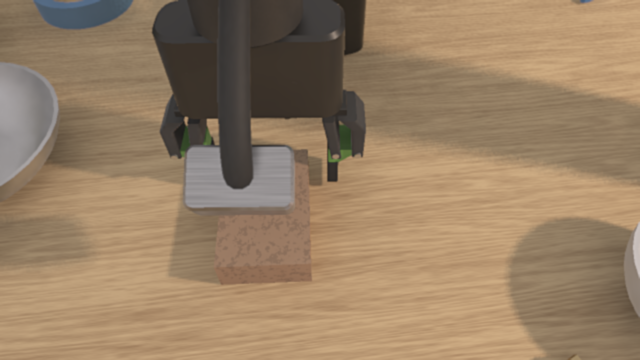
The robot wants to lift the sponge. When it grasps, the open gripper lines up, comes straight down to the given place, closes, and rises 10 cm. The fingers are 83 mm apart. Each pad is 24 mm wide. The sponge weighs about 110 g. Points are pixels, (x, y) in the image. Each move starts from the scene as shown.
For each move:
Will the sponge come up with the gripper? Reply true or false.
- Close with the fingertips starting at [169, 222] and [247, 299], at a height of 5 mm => false
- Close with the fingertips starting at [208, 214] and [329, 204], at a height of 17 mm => true
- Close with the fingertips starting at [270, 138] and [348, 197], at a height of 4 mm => false
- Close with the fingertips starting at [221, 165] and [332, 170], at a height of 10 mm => true
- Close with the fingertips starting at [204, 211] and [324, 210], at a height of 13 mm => true
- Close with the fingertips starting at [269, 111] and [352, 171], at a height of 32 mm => false
